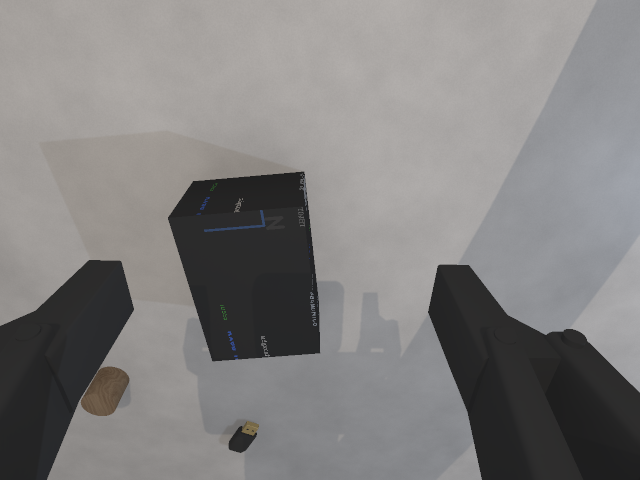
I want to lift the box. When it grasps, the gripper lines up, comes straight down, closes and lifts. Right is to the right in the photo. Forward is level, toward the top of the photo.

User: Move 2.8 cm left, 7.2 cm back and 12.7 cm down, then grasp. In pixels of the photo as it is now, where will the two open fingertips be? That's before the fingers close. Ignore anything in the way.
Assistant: [189, 259] and [325, 261]

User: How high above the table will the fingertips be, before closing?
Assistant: 1.6 cm

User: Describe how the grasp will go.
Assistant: It's held firmly, and lifts cleanly.

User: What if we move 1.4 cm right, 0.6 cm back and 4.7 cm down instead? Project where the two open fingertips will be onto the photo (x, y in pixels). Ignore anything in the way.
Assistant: [213, 228] and [434, 231]

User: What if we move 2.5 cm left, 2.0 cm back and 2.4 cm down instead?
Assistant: [99, 292] and [342, 295]
